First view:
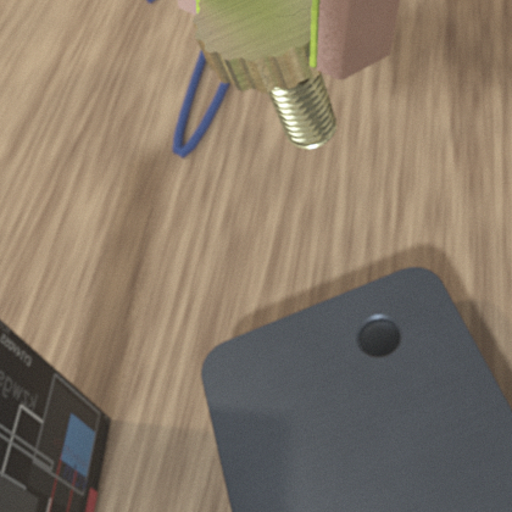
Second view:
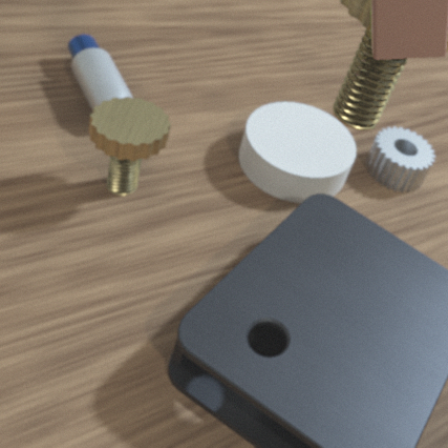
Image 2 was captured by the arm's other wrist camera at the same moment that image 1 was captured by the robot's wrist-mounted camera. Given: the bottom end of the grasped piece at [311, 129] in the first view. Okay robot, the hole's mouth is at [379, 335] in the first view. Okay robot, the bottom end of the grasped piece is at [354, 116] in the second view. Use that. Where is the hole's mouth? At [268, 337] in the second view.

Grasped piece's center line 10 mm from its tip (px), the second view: [372, 76]
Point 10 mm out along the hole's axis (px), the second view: [277, 316]
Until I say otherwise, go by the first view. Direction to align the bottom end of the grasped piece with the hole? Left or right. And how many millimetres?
Left, 0.9 mm
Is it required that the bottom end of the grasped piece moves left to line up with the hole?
Yes
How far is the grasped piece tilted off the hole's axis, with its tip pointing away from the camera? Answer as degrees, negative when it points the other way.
+4
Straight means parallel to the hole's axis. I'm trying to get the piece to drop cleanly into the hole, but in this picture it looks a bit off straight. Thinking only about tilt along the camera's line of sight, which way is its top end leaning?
Toward the camera
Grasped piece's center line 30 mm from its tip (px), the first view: [267, 6]
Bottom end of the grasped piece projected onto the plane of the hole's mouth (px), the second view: [264, 336]
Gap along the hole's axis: 79.7 mm
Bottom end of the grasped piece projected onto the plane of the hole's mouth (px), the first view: [381, 332]
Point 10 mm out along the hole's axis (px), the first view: [372, 317]
